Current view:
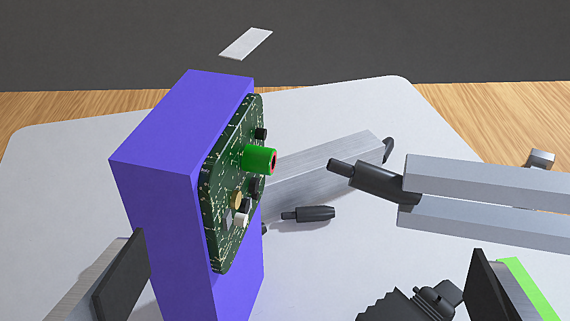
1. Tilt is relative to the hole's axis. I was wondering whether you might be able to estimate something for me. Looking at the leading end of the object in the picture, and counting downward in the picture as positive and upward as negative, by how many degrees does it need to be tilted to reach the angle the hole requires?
+10.0°
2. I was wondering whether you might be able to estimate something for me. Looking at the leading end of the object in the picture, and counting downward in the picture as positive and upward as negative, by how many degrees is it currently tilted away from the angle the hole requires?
-10.0°
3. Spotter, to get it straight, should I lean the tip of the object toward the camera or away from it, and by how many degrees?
Away from the camera, 9.2°
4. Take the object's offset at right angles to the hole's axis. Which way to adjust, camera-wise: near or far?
Near.
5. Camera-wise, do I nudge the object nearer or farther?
nearer
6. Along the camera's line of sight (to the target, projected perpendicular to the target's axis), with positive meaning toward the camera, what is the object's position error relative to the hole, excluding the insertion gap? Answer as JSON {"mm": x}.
{"mm": -4}
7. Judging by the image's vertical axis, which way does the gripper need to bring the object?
Down
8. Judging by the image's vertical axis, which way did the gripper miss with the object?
Up
